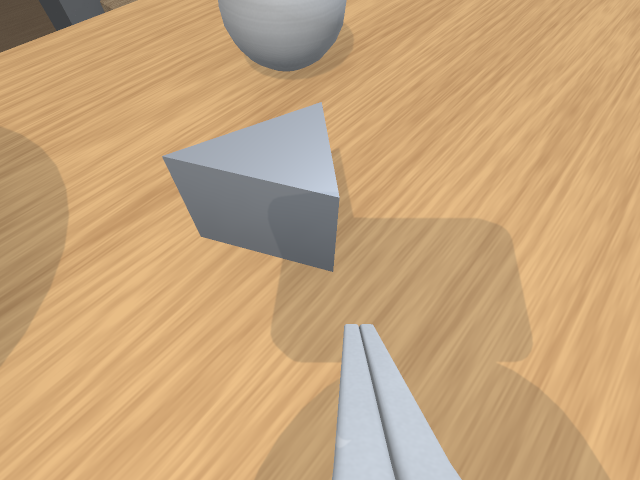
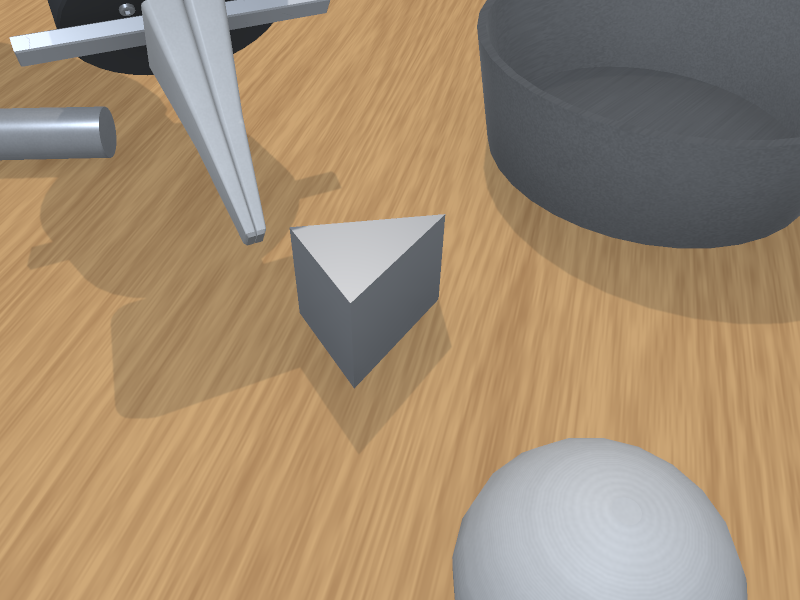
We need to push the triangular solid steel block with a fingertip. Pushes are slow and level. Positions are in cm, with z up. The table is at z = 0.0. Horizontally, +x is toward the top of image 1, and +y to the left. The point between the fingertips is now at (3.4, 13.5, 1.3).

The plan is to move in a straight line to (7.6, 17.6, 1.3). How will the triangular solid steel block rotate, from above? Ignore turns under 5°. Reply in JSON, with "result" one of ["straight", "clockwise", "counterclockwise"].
{"result": "clockwise"}

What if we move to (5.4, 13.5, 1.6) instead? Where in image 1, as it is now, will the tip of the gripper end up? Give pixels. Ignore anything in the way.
(354, 265)

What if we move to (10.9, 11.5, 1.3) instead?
(401, 139)

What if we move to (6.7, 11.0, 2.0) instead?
(442, 218)

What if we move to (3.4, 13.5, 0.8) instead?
(355, 349)
